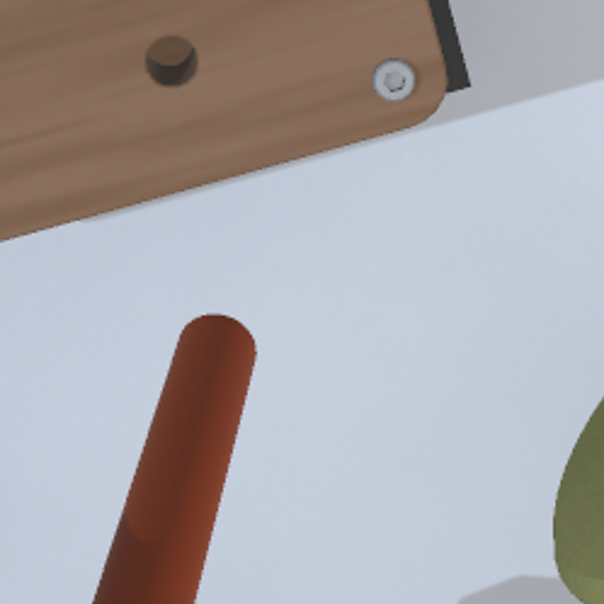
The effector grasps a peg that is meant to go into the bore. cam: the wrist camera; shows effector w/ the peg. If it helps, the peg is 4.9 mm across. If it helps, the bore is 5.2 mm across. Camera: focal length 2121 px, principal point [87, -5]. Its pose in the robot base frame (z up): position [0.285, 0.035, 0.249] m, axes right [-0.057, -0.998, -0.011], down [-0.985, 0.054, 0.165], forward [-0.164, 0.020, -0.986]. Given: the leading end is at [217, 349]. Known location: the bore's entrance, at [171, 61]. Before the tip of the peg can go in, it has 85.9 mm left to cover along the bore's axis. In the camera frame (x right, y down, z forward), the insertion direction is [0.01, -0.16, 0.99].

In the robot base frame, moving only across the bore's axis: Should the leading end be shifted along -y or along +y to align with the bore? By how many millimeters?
0.3 mm +y
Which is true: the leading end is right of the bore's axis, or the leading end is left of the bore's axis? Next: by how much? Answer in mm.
0.4 mm right
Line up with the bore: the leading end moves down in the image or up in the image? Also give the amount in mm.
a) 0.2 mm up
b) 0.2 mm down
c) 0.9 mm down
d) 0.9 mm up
d
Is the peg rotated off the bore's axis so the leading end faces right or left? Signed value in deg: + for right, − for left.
10
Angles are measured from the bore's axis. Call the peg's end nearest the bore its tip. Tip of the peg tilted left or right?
Right
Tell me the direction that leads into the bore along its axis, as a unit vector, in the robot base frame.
[0.00, 0.00, -1.00]
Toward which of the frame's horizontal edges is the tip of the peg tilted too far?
Toward the top edge
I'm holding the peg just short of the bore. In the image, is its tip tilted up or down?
Up
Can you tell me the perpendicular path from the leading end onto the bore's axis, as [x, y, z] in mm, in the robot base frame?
[0.9, 0.3, 0.0]
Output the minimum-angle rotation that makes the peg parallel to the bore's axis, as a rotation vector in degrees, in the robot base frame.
[11, 8, 0]
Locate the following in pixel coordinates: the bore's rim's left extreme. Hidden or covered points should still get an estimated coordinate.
[146, 61]
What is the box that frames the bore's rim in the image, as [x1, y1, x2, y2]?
[146, 36, 197, 86]
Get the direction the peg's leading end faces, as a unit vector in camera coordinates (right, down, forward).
[0.19, -0.31, 0.93]
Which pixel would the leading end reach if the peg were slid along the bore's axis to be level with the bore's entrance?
[175, 70]
